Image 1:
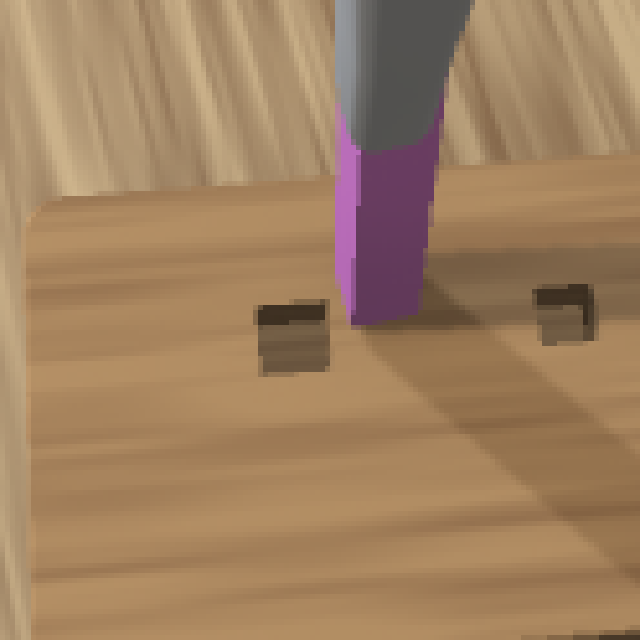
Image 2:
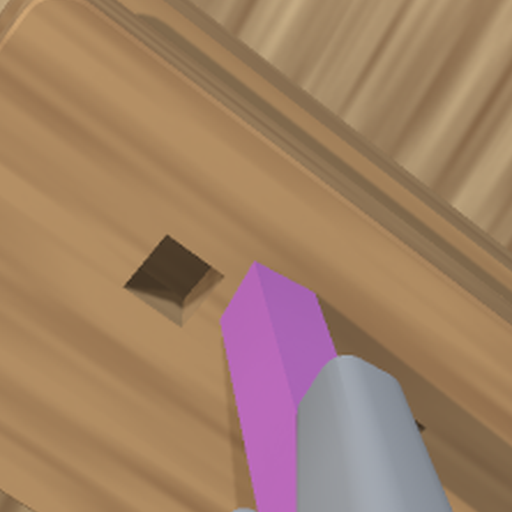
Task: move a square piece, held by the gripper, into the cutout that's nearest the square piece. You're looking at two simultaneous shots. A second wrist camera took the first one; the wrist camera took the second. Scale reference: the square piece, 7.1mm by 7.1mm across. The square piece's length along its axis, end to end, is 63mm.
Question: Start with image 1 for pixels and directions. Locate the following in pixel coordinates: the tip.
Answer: [376, 290]
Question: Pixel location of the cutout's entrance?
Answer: [294, 337]
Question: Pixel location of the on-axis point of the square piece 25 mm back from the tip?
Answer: [385, 163]
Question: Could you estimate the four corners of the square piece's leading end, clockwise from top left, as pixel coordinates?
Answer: [334, 268], [400, 254], [418, 313], [351, 328]
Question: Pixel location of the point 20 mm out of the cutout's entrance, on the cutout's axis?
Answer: [295, 271]
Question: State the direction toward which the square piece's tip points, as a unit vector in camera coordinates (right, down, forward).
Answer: [0.00, 0.56, 0.83]
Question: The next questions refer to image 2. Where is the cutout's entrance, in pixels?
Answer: [174, 281]
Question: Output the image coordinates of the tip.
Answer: [267, 306]
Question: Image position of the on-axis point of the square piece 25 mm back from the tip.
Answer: [293, 399]
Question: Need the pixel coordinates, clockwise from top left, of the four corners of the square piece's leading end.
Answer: [254, 260], [314, 292], [280, 350], [219, 319]
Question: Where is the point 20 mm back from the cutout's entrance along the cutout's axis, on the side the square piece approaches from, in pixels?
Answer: [164, 374]
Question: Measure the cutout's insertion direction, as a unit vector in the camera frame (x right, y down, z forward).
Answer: [-0.04, -0.52, 0.85]
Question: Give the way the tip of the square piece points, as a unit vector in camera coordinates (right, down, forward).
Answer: [-0.13, -0.42, 0.90]
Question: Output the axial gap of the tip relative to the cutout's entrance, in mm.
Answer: 0.7 mm
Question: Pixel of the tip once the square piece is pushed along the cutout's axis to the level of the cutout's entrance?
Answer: [267, 303]
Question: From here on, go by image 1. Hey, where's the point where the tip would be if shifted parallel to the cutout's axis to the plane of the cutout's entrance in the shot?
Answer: [375, 293]
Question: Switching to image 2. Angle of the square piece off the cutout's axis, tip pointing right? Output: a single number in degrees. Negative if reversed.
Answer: -5
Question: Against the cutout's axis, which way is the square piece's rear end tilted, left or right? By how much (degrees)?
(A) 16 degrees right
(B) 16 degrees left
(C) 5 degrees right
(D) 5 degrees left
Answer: C
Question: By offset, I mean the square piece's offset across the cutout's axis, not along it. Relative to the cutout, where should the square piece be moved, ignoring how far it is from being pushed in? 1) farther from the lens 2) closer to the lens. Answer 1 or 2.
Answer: 2
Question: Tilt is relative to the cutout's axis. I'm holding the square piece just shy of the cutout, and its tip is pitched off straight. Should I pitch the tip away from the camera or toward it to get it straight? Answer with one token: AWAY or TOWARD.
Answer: TOWARD
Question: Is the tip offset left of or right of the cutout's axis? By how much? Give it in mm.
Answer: Right, 9.5 mm
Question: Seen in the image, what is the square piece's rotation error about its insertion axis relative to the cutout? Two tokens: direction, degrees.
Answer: anticlockwise 8
